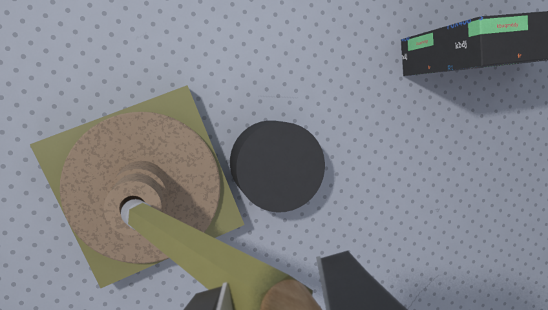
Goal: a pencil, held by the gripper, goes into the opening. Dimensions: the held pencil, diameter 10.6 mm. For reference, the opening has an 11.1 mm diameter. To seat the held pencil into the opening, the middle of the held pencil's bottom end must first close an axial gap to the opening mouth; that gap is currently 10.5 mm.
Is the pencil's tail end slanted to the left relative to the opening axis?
No
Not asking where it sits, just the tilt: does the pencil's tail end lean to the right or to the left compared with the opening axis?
Right
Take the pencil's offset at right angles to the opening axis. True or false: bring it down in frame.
True
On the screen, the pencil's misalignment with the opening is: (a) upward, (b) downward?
(a) upward
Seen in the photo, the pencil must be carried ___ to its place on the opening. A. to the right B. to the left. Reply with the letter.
B
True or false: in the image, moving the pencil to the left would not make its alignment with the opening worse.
True
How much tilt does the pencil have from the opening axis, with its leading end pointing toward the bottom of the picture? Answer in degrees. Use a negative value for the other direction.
+5
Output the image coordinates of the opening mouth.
(133, 208)
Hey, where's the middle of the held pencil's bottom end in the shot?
(134, 212)
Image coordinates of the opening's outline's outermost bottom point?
(133, 221)
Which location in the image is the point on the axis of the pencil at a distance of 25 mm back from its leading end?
(148, 221)
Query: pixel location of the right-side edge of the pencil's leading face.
(145, 211)
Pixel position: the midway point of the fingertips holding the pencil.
(277, 288)
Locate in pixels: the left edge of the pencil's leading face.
(123, 213)
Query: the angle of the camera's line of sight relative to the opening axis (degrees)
14
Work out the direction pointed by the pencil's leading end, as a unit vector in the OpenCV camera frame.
[-0.47, -0.01, 0.88]
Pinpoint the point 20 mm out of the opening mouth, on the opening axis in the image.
(128, 220)
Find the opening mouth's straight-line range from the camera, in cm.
19.6 cm
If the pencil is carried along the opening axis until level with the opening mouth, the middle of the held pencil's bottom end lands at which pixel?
(136, 206)
